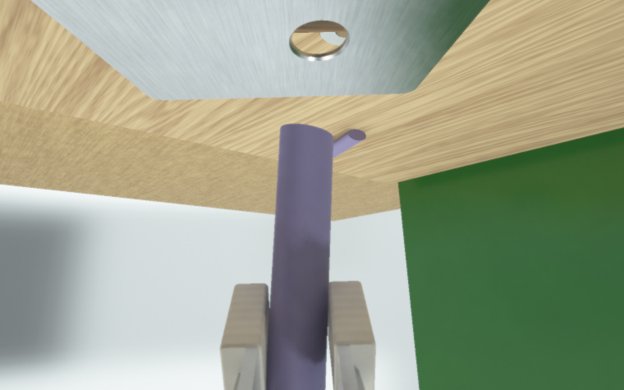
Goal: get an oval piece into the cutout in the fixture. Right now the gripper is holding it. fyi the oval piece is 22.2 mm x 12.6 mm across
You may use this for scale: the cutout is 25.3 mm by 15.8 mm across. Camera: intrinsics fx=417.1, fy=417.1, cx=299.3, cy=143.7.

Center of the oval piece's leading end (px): (307, 133)
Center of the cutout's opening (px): (319, 42)
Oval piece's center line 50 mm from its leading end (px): (298, 333)
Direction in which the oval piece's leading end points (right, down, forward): [0.05, -0.98, 0.21]
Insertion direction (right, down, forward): [-0.03, -0.98, 0.19]
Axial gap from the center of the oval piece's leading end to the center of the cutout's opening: 27 mm
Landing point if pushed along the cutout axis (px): (304, 40)
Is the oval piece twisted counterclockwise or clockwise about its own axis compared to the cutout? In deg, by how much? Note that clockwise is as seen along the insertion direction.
Counterclockwise, 22°
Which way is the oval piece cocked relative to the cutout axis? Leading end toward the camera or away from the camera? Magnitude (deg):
Away, 1°
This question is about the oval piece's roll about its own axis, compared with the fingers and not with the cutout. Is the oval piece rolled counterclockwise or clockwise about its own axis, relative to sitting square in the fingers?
Counterclockwise
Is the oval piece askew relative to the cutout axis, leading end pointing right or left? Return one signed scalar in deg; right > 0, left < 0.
4
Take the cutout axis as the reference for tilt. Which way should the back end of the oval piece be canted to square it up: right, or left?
It should be canted right.
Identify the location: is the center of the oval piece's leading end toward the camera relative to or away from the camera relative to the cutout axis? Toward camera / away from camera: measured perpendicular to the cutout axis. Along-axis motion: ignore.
Toward
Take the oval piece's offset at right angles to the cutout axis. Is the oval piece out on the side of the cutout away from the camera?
No
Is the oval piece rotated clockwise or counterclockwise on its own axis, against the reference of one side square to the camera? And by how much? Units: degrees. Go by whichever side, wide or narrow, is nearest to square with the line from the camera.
Counterclockwise, 22°
